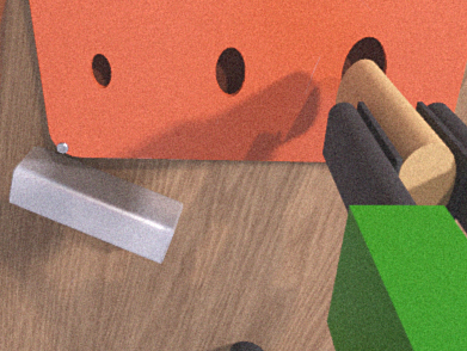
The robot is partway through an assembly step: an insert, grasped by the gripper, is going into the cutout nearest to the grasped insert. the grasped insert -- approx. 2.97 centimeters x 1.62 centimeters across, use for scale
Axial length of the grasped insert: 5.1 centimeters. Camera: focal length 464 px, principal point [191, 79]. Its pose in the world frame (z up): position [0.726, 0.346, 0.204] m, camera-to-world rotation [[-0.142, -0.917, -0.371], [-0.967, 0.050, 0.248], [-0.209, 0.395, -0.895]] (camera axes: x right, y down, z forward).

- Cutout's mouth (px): [363, 74]
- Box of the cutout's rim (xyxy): [341, 37, 386, 108]
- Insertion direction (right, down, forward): [0.05, -0.40, 0.91]
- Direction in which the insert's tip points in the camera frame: [0.00, -0.44, 0.90]
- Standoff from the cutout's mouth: 15.7 mm
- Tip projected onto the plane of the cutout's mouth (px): [347, 79]
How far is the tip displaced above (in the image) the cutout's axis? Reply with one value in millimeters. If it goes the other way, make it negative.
-2.5
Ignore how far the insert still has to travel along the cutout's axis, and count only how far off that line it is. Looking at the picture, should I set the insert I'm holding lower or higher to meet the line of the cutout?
higher
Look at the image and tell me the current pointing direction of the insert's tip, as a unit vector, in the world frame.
[0.08, 0.20, -0.98]
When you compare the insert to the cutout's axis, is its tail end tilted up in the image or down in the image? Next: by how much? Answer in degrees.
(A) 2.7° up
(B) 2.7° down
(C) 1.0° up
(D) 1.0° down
B
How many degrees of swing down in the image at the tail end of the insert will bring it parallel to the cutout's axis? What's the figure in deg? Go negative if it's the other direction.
-2.7
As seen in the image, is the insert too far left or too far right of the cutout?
Too far left
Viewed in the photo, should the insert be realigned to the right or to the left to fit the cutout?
Right
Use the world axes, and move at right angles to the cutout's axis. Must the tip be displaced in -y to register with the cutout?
Yes
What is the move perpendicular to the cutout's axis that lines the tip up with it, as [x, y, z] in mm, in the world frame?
[1.6, -6.1, -0.9]
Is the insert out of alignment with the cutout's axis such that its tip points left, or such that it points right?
Left
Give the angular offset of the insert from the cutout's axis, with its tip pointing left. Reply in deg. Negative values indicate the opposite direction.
2.9
